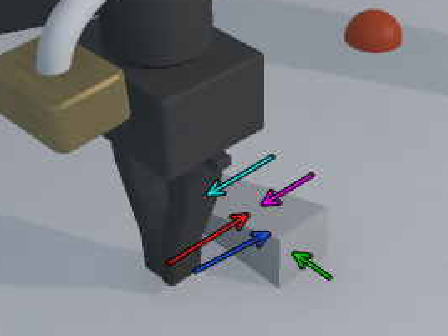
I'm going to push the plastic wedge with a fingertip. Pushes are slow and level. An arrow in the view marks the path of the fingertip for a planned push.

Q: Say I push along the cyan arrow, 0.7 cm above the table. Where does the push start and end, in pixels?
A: From (272, 157) to (208, 193)

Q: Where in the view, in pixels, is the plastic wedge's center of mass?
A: (253, 221)

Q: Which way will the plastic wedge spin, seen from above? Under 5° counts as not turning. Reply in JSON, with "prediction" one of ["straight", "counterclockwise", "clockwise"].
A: {"prediction": "counterclockwise"}
